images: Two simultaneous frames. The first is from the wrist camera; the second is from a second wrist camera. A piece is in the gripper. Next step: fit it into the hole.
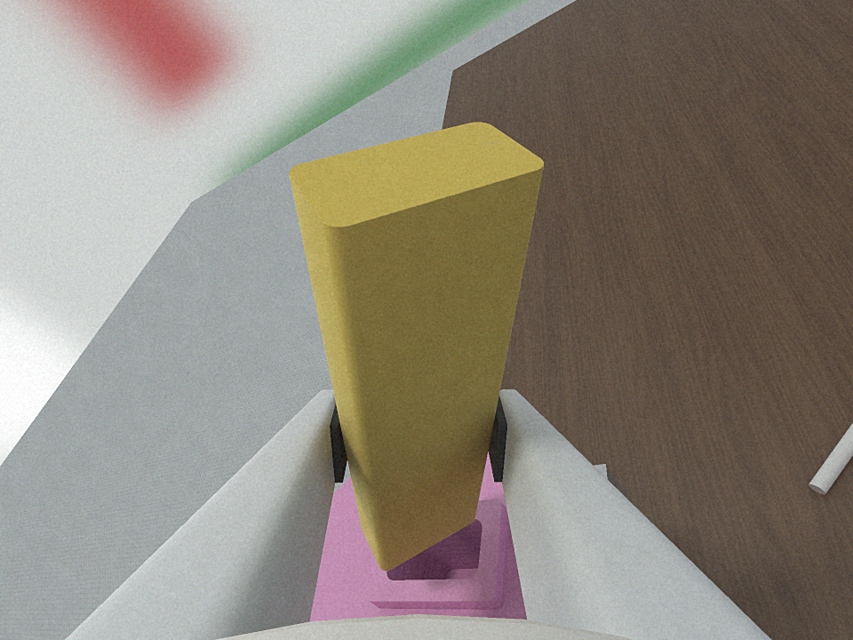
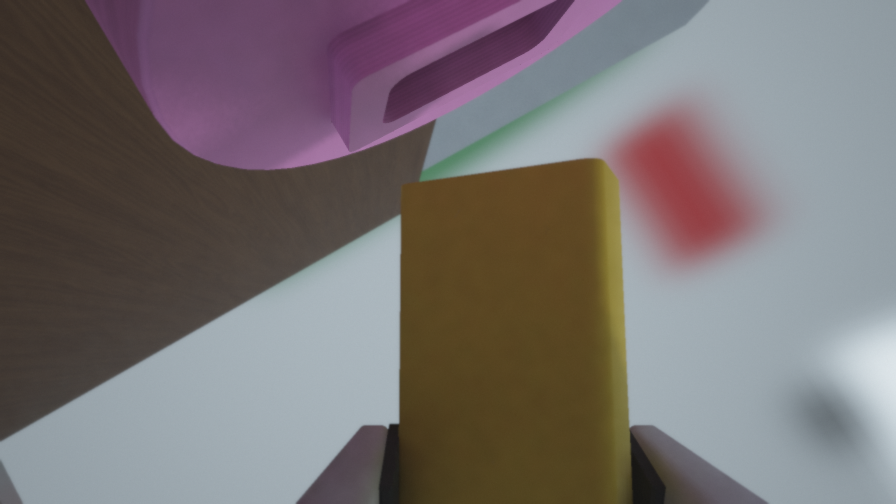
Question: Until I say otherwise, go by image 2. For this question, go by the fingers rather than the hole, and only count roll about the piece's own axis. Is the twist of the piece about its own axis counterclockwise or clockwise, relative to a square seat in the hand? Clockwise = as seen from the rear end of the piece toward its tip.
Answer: counterclockwise
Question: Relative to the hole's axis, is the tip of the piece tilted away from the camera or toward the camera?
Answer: away
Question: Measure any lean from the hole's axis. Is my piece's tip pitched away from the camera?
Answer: Yes.
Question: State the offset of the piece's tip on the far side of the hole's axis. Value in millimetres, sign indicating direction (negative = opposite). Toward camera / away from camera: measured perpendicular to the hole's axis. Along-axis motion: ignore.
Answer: -2.8
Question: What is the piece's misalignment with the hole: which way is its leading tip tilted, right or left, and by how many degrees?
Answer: Right, 27.5 degrees
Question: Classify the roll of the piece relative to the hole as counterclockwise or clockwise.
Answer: counterclockwise
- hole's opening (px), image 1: (433, 549)
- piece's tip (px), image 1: (418, 520)
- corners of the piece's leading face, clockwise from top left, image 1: (358, 522), (450, 474), (478, 519), (382, 574)
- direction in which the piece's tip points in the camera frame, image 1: [-0.01, 0.70, 0.71]
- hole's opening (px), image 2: (476, 61)
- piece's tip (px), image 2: (507, 184)
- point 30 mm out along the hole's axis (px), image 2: (571, 223)
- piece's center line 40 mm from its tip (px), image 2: (511, 448)
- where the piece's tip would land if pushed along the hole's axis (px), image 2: (445, 76)
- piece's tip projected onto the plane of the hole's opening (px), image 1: (449, 549)
